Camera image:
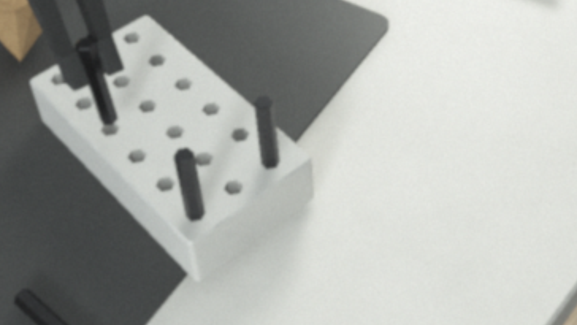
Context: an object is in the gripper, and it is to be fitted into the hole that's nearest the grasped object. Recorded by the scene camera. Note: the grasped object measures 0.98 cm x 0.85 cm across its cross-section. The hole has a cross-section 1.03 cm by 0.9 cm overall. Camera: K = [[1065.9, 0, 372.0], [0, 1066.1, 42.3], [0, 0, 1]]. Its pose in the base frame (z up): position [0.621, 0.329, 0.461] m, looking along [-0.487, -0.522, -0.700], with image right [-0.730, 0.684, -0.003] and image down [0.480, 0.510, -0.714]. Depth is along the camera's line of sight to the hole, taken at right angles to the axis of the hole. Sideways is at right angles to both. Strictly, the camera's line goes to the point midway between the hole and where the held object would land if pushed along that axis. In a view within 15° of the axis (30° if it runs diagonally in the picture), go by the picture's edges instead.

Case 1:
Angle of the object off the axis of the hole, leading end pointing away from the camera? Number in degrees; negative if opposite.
0
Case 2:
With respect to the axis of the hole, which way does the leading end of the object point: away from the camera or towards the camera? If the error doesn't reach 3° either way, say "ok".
ok
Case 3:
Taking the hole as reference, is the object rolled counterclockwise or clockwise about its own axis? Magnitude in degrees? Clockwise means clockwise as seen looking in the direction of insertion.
Can't tell exactly from this view: somewhere between 13° clockwise and 15° counterclockwise. A closer look or another angle would help.
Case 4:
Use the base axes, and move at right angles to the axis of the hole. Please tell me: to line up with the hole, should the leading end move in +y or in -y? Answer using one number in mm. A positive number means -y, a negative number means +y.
2
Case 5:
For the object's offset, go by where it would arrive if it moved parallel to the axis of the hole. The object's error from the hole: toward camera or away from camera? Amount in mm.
Toward camera, 2 mm.
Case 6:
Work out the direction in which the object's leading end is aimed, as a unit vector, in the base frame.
[-0.04, 0.01, -1.00]
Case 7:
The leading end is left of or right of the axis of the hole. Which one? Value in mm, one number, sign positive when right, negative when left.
1
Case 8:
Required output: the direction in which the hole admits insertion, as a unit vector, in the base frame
[0.00, 0.00, -1.00]
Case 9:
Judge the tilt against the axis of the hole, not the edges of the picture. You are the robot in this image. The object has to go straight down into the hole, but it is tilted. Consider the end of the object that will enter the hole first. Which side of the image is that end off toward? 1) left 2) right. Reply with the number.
2
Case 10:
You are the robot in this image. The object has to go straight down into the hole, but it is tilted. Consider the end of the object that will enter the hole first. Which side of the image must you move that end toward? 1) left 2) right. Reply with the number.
1
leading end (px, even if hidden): (109, 119)
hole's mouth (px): (110, 129)
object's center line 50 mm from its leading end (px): (87, 53)
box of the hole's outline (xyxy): [100, 122, 119, 135]
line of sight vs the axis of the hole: 43°
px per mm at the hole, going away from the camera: 1.4
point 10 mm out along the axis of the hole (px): (106, 116)
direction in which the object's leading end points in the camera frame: [0.03, 0.70, 0.71]
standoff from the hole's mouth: 9 mm
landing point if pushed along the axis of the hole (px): (112, 131)
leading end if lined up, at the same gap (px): (107, 117)
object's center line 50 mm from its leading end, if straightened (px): (91, 52)
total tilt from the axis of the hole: 2°
